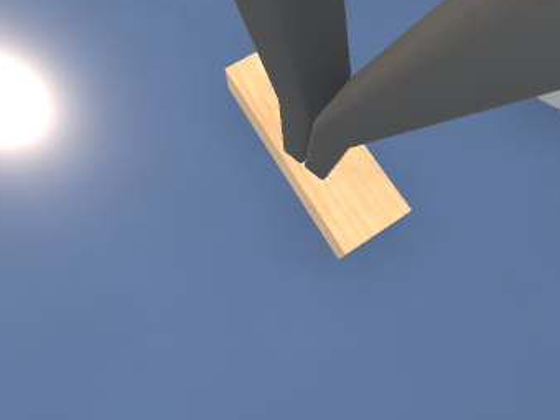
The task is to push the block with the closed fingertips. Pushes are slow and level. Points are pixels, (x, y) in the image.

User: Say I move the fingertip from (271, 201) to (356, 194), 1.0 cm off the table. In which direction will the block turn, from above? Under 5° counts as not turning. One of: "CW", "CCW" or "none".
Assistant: CCW
